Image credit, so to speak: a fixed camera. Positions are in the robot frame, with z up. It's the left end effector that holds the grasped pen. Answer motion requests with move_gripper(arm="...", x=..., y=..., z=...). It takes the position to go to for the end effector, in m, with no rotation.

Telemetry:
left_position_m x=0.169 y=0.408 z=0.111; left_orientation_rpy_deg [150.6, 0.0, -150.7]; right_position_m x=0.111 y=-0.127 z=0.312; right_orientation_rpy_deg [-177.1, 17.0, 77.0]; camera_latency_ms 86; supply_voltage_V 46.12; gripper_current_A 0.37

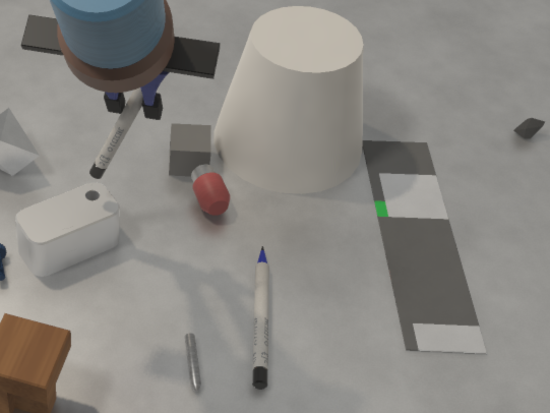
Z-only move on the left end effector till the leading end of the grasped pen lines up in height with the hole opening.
move_gripper(arm="left", x=0.169, y=0.408, z=0.089)
